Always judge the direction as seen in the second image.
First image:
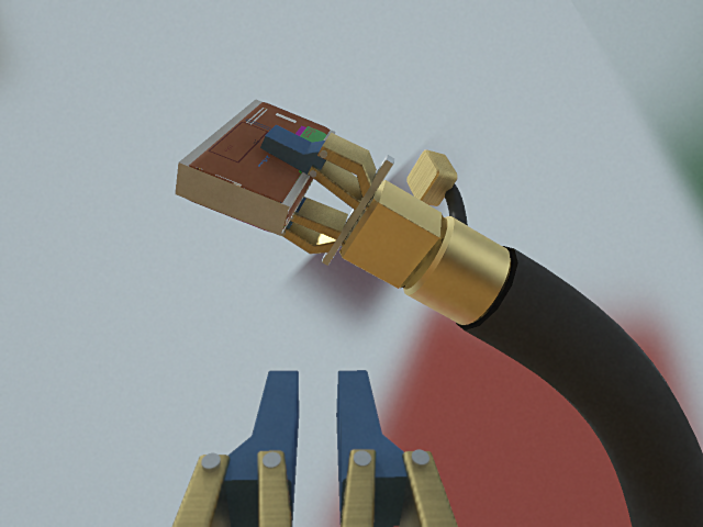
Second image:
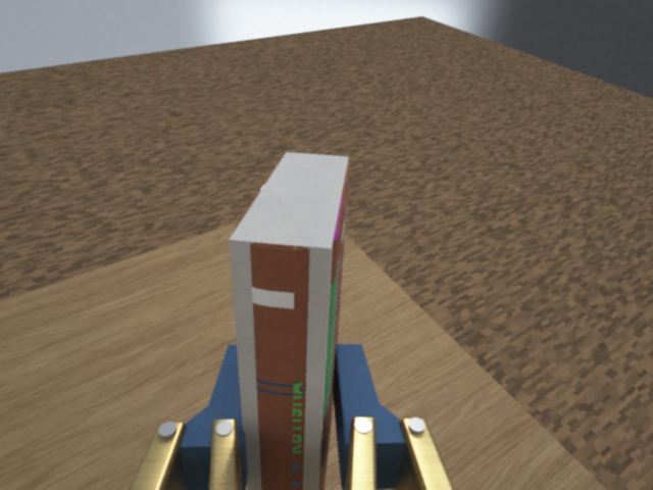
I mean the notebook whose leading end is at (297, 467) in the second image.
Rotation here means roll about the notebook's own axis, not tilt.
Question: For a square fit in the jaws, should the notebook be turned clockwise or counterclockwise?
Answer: counterclockwise
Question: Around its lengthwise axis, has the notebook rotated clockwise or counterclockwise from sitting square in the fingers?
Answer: clockwise
